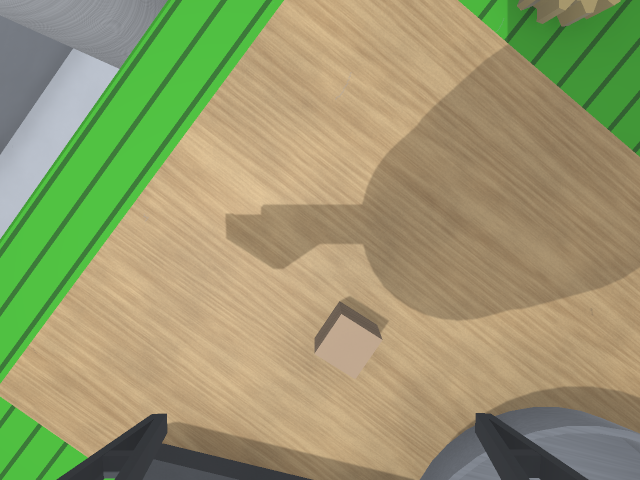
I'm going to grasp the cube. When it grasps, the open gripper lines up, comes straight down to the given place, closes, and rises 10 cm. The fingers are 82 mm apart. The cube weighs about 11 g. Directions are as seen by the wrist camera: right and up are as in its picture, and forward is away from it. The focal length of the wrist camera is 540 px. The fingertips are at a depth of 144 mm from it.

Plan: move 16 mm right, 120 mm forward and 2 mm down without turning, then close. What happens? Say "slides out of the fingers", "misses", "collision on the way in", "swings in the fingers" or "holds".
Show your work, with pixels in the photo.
Open fingertips: (269, 344) and (437, 344)
Their height above the table: 10 mm
Way in: clear.
The fingers overlap it by 13 mm from their tips.
Width at the pads: 28 mm
Once gripped, the pads press on it about 10° from head-on.
Weight: about 11 g
Center of mass: (347, 338), 4 mm horizontally from the middle of where it's gripped
The pads can hold that.
Answer: holds
